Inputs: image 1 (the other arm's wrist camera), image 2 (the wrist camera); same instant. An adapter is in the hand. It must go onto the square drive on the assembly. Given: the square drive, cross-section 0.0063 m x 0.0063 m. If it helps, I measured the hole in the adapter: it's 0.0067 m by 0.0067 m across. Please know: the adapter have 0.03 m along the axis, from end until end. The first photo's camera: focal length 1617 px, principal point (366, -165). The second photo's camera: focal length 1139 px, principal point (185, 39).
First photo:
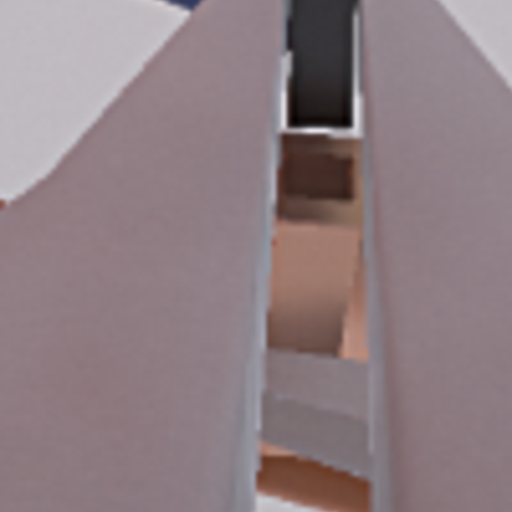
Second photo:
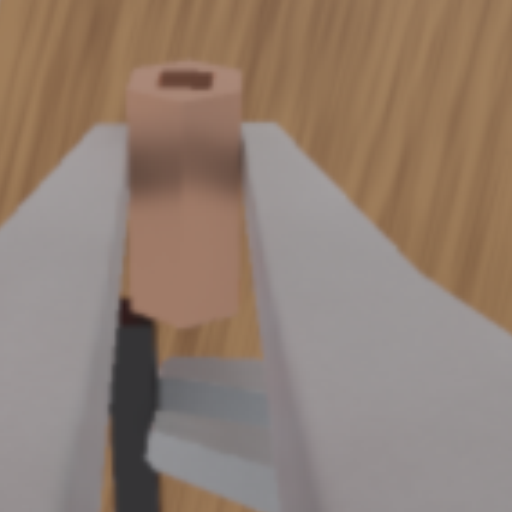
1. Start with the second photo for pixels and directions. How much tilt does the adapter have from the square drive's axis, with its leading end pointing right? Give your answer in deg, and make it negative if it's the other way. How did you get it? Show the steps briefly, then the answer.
Leading end at (186, 298)
20 mm back along its center line: (185, 154)
If it were straight, that would be at (183, 161)
The difference has a component of 3.1 px right
At about 8.14 px/mm, that's 3.1 / 8.14 = 0.4 mm
Its rear end leans asin(0.4 / 20) = 1° that way, so its leading end points left
So: -1

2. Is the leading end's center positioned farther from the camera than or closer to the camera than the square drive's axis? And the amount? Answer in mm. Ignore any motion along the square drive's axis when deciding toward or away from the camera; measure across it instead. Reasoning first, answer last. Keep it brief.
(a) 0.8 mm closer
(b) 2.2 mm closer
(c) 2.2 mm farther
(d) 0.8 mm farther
The second photo: leading end at (186, 298), square drive at (130, 311)
The first photo: leading end at (319, 175), square drive at (320, 108)
Let g be the gap along the axis, d the offset away from the second photo's camera, and s the offset to the right in the second photo
s ≈ 7.3 mm
In the second photo it looks 1.3 mm out along the axis: 0.81 g + 0.59 d - 0.02 s = 1.3
In the first photo it looks 0.0 mm across the axis (right is positive): -0.99 d - 0.11 s = 0.0
Solving: g = 2.4 mm, d = -0.8 mm
So: a

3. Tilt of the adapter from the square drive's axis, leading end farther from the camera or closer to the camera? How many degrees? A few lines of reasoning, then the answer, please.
If it were straight, the adapter would be seen about 54° from end-on
It's seen about 60° from end-on
Its rear end leans 60 - 54 = 6° farther from the camera, so its leading end points closer to the camera
So: closer, 6 deg
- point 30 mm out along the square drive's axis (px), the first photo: (316, 336)
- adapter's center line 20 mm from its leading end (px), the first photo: (296, 333)
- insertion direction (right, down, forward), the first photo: [0.03, -0.88, -0.47]
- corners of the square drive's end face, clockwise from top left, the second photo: (109, 296), (157, 297), (152, 327), (103, 326)
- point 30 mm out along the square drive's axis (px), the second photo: (121, 103)
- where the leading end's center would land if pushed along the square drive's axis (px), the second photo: (186, 312)
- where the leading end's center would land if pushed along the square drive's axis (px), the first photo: (320, 156)
